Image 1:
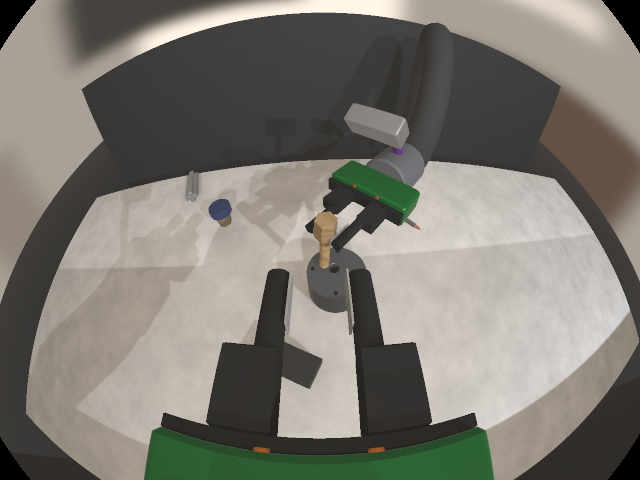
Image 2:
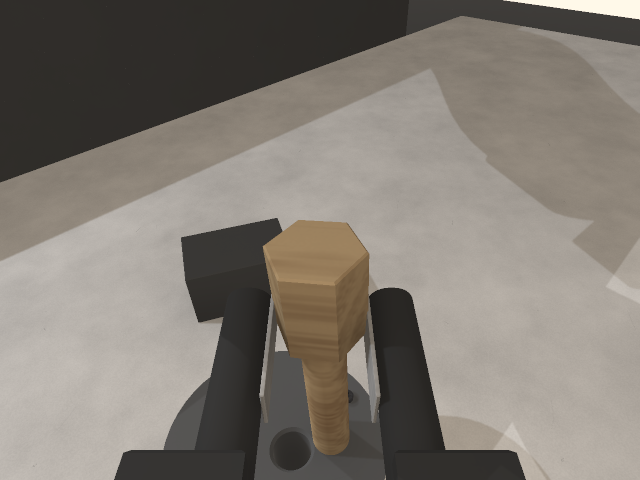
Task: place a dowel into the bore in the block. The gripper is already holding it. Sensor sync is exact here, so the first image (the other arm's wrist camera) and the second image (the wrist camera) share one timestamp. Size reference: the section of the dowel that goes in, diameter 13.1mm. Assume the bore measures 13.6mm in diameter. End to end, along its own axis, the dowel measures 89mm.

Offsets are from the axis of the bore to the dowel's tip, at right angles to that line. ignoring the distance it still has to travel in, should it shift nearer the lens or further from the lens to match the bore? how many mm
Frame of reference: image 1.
nearer the lens, 5.3 mm
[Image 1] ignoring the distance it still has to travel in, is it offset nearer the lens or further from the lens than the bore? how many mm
further from the lens, 5.3 mm
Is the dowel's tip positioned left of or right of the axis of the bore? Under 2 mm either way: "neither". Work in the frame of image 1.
left
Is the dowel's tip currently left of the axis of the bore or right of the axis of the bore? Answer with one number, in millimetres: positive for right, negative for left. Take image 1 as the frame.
-13.4
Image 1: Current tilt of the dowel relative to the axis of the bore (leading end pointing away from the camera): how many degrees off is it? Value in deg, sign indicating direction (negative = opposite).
1
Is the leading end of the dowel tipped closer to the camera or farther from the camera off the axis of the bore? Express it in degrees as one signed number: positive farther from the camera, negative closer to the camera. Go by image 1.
1
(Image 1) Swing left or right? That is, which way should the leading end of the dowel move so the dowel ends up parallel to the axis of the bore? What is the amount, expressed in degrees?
1° right
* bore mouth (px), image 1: [334, 268]
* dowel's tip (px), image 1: [324, 264]
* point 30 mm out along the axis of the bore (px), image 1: [334, 255]
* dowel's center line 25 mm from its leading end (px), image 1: [324, 253]
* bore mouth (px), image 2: [291, 448]
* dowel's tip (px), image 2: [331, 436]
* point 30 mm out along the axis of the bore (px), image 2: [285, 403]
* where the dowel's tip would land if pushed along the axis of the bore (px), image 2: [331, 436]
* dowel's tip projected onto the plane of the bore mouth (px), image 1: [324, 264]
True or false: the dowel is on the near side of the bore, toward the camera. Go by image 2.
False
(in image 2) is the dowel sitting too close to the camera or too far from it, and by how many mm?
too far from the camera, 2.7 mm
